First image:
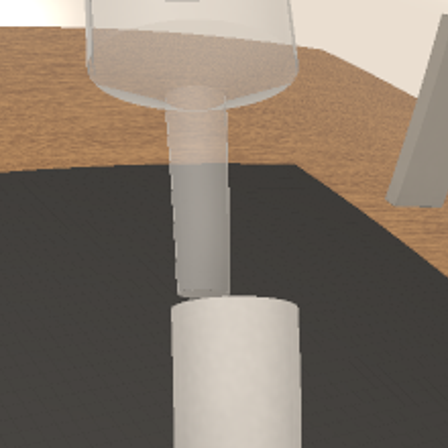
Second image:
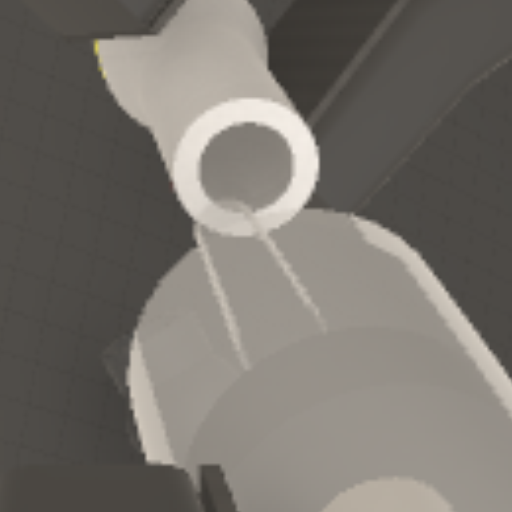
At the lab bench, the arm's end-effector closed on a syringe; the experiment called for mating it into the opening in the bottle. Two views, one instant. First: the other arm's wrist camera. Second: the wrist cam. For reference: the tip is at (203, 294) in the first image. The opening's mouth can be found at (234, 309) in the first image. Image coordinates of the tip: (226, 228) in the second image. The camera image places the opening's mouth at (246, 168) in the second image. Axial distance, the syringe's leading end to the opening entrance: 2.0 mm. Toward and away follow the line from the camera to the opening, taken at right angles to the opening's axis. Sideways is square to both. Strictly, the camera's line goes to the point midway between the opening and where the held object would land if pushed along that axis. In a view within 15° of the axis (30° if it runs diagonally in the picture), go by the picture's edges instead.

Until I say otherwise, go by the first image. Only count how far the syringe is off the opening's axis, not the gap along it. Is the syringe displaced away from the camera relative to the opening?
Yes

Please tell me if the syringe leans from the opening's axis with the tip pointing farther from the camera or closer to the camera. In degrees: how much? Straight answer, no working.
1° farther

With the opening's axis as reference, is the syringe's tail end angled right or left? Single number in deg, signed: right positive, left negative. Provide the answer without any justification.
2

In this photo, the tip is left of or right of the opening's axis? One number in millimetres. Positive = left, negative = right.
2.7

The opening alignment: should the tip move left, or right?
right
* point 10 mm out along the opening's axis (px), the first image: (227, 195)
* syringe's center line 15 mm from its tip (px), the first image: (197, 135)
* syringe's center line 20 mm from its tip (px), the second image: (287, 352)
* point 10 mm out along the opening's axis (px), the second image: (275, 223)
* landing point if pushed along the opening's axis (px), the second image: (221, 217)
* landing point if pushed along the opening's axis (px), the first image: (203, 316)

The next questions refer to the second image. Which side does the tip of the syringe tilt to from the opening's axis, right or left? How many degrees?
1° left
